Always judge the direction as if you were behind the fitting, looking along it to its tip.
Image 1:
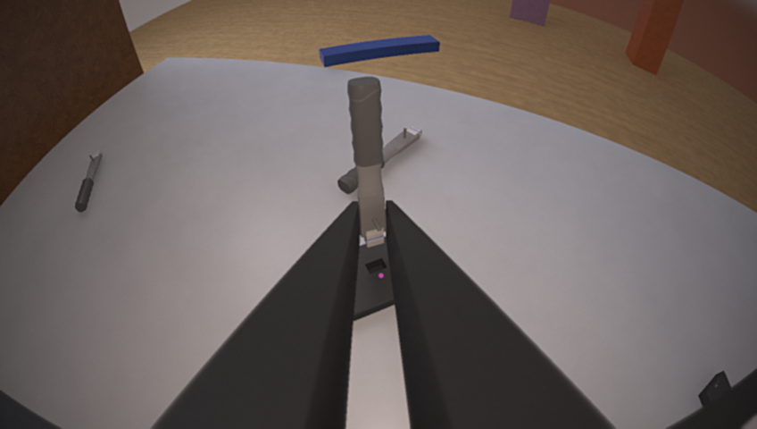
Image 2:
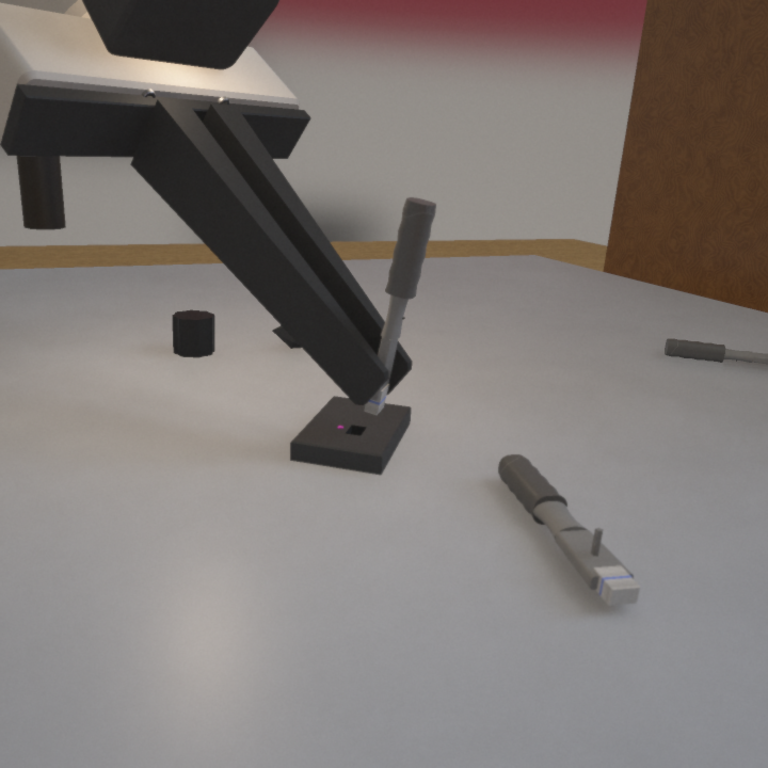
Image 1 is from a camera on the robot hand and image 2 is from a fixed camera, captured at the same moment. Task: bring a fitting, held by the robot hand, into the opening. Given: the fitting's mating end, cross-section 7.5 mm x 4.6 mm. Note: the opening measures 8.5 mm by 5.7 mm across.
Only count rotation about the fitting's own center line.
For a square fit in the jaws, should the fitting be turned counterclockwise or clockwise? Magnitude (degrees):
Clockwise, 18 degrees
